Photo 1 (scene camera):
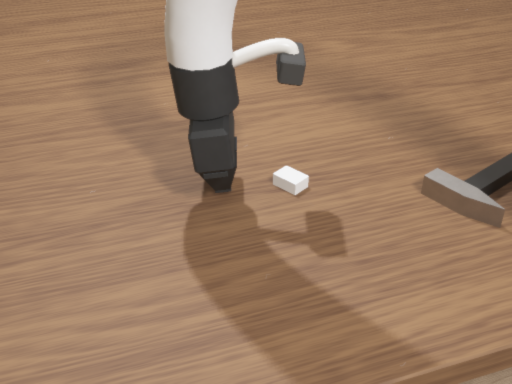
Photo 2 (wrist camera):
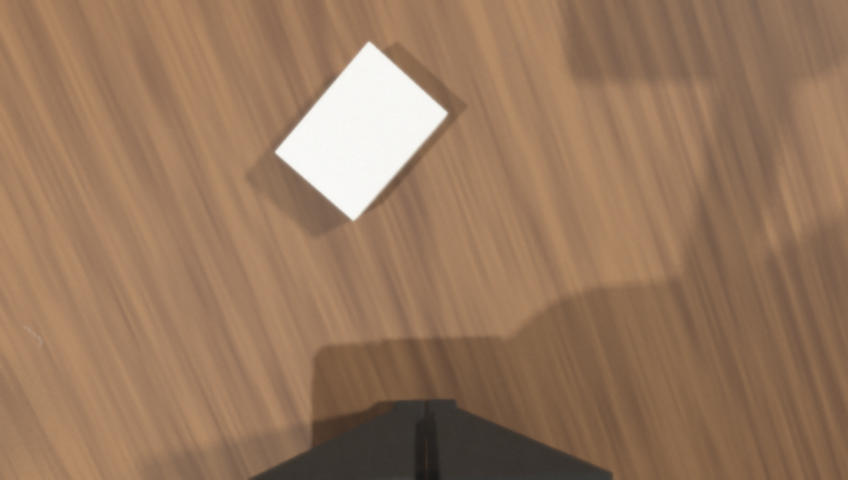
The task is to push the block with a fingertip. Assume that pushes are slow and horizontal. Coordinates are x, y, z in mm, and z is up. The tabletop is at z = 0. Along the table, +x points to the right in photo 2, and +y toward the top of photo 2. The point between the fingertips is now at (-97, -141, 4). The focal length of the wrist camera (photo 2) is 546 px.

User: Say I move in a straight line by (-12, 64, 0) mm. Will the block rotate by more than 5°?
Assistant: Yes.

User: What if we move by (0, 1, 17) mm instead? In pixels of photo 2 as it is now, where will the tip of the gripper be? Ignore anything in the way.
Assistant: (426, 460)
